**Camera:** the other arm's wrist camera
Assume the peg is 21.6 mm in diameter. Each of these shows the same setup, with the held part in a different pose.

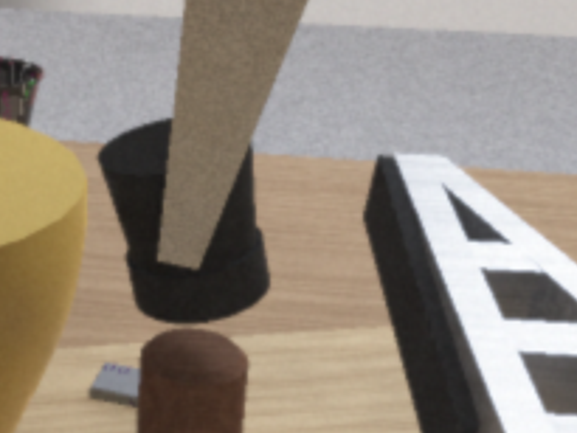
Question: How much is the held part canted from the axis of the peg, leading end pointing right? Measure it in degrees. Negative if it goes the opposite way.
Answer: 13
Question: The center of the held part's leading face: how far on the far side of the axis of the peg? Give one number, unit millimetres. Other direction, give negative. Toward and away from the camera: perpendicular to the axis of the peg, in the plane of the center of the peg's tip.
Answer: 0
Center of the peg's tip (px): (194, 349)

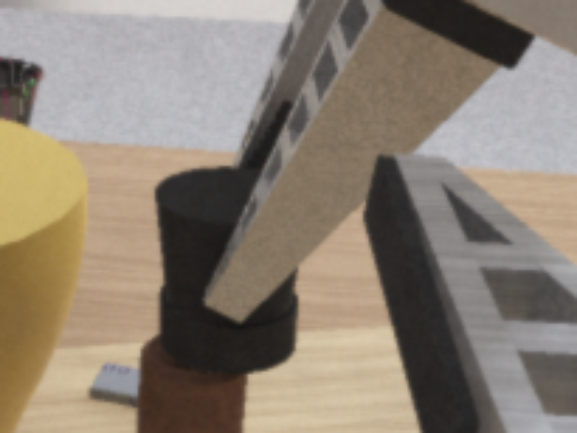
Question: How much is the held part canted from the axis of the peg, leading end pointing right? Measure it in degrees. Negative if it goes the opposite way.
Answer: 2
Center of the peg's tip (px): (194, 349)

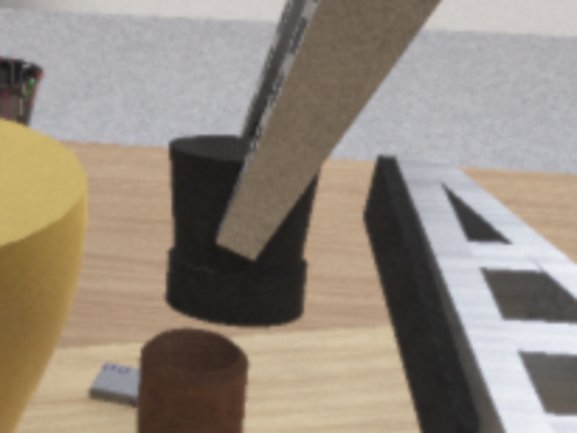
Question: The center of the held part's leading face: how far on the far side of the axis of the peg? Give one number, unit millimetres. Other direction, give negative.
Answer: 0
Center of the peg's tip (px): (194, 349)

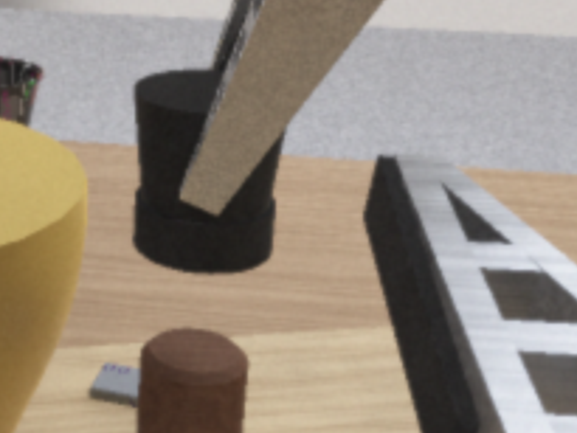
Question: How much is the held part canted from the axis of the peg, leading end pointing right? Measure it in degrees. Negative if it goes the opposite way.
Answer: 0
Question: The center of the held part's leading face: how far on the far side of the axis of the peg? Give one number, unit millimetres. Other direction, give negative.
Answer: 0
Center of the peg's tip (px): (194, 349)

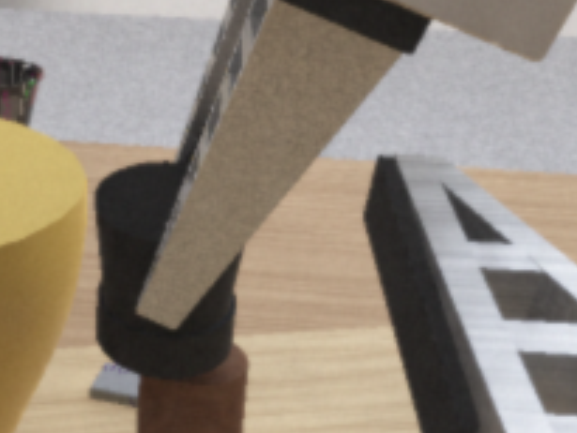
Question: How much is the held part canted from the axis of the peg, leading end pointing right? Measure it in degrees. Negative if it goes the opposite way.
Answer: -1
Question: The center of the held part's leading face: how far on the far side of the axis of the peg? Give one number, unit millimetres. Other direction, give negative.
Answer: -4
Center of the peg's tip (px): (194, 349)

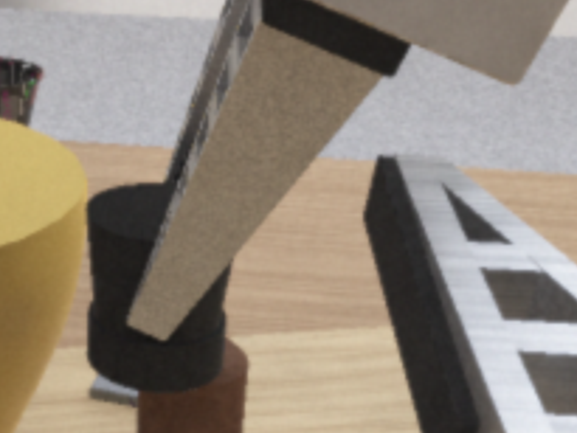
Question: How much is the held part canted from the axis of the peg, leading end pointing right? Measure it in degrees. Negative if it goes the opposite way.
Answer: 0
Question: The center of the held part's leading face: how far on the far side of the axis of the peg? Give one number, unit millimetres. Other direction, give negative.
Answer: -5
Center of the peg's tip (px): (194, 349)

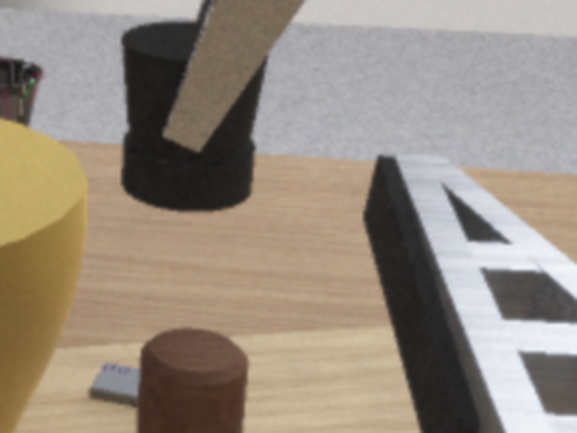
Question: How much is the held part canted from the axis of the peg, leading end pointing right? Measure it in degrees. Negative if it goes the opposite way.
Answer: 0
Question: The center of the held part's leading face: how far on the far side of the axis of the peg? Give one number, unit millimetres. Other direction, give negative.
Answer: 18
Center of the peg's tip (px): (194, 349)

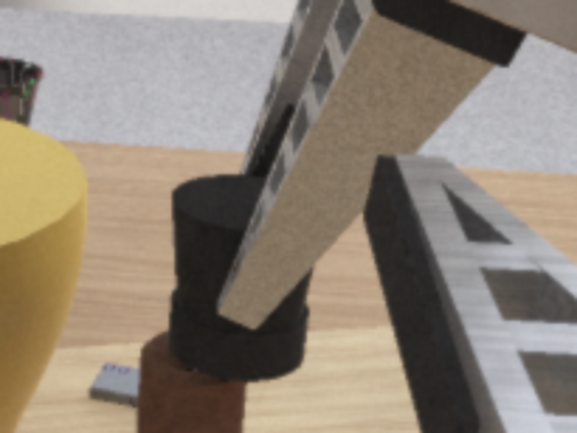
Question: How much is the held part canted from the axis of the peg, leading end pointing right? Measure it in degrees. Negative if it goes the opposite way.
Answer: 0
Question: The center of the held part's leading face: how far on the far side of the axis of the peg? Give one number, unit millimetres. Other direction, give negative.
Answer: 0
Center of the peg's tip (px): (194, 349)
